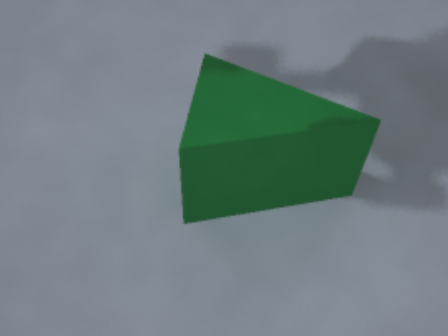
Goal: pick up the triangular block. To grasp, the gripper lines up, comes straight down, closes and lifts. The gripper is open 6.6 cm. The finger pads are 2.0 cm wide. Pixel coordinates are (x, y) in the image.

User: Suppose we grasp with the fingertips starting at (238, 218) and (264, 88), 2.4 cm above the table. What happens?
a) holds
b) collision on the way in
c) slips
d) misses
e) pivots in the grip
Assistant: a
